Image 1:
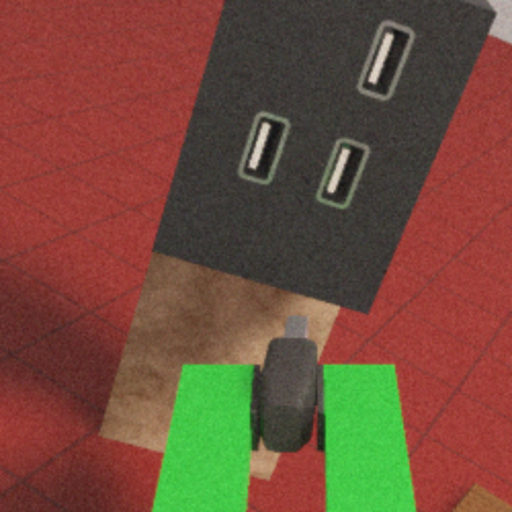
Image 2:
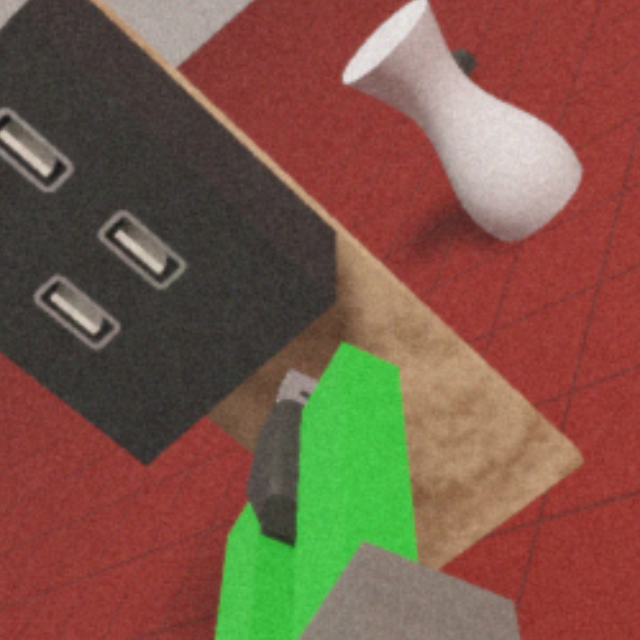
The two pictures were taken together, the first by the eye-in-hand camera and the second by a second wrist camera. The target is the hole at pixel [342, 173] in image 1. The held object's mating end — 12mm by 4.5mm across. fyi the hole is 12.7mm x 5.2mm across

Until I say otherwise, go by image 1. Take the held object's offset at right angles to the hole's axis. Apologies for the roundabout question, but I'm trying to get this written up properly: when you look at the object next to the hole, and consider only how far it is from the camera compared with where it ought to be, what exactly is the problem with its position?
It's too far from the camera
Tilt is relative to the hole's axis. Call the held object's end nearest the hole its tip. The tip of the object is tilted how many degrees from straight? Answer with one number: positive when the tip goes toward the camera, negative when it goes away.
-3°
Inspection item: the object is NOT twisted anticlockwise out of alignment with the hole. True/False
False
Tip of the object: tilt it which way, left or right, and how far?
4° to the left
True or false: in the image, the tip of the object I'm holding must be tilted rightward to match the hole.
False
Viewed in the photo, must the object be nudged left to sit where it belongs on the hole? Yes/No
No
